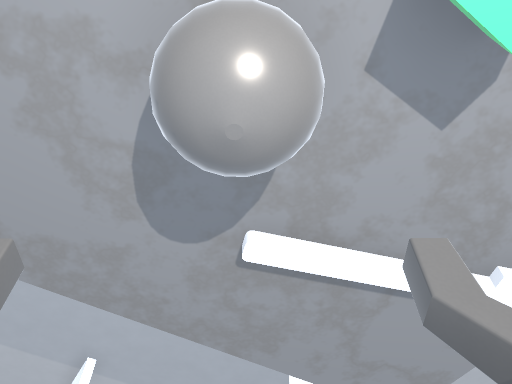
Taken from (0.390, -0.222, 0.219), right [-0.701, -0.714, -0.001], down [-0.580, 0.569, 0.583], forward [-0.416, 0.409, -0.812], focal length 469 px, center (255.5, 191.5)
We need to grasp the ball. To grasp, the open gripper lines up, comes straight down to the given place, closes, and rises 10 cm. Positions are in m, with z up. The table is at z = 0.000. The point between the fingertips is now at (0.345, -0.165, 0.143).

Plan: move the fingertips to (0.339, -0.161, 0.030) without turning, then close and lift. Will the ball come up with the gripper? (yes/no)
yes

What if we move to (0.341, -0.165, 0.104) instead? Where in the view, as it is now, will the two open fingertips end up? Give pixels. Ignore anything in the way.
(85, 169) and (378, 168)

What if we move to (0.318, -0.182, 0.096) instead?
(187, 167) and (463, 167)

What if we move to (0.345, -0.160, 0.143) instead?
(8, 265) and (387, 264)

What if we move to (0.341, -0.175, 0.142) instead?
(58, 239) and (453, 239)
